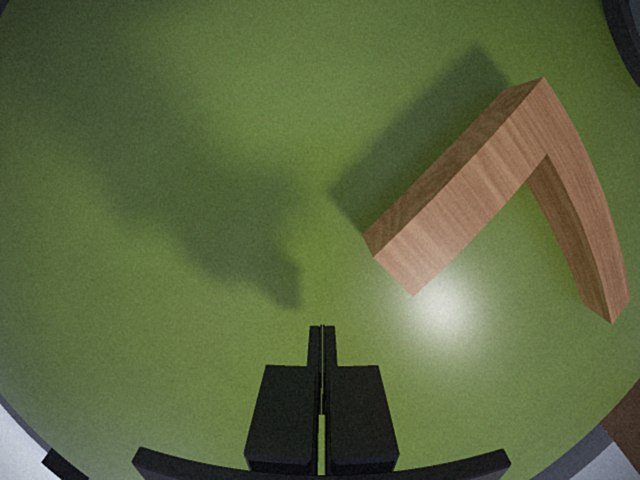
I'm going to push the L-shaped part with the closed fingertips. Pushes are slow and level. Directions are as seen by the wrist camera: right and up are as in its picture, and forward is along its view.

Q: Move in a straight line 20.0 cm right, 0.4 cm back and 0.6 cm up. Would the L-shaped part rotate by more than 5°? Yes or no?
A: Yes
